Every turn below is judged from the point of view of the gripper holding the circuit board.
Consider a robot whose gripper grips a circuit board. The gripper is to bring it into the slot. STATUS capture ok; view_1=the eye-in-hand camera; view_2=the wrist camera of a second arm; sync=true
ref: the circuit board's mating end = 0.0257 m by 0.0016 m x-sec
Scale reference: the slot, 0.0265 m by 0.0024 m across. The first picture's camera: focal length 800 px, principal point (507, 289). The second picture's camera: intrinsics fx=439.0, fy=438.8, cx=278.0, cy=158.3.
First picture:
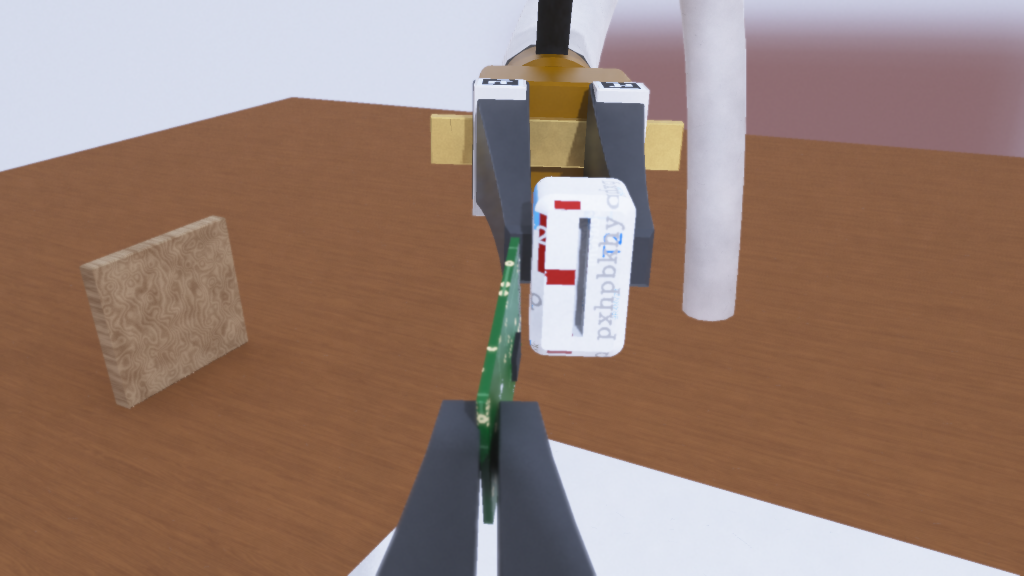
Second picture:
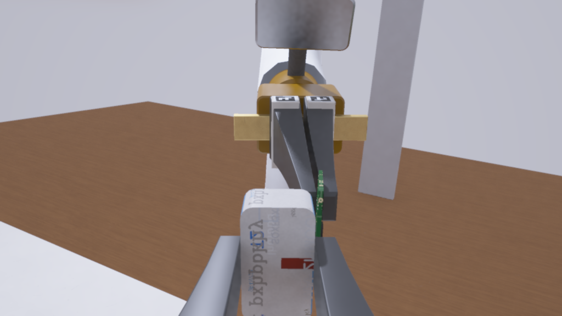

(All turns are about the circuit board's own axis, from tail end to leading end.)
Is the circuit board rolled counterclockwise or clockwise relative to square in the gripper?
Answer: Counterclockwise
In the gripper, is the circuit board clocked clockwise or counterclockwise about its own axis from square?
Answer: Counterclockwise
